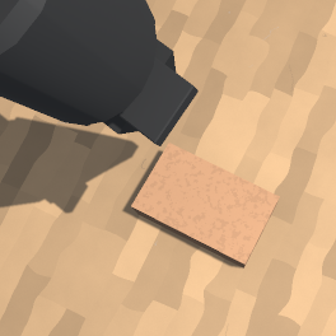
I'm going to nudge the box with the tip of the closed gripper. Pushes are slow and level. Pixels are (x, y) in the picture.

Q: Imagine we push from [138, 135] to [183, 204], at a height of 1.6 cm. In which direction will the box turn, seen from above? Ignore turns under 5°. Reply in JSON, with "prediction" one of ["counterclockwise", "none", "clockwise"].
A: {"prediction": "counterclockwise"}
